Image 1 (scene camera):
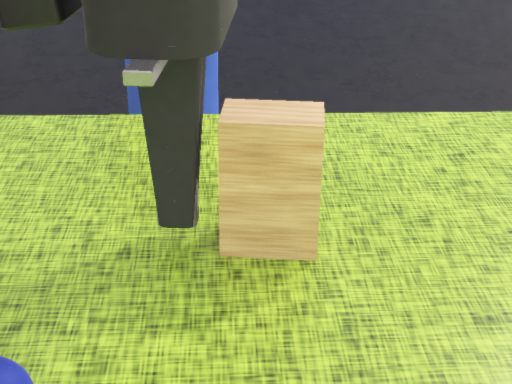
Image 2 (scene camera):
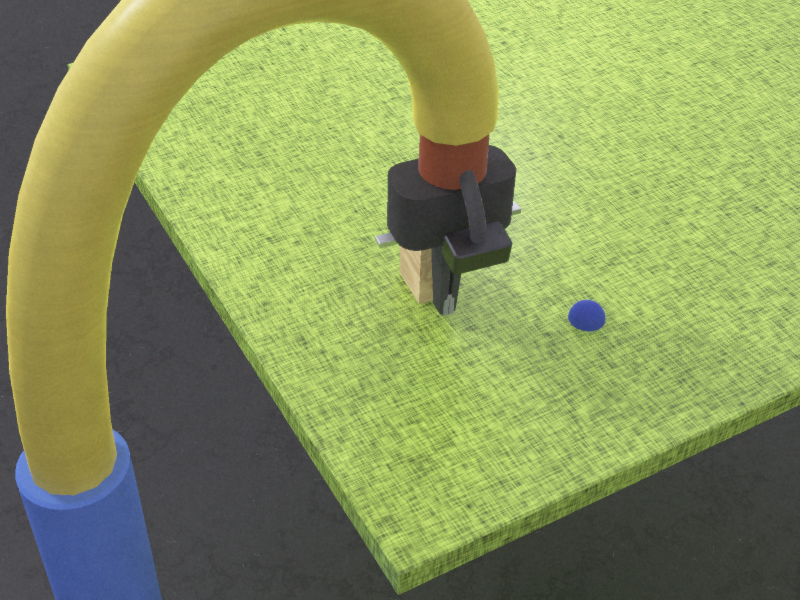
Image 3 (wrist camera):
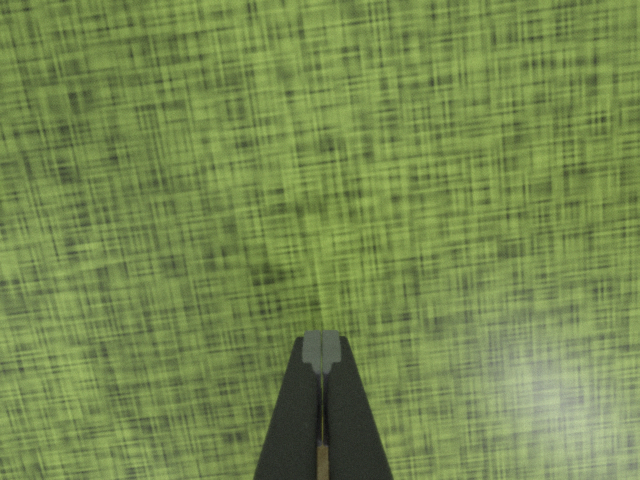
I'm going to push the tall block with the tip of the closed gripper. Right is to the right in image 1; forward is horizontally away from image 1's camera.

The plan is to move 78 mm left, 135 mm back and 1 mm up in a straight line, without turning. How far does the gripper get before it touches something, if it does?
About 115 mm
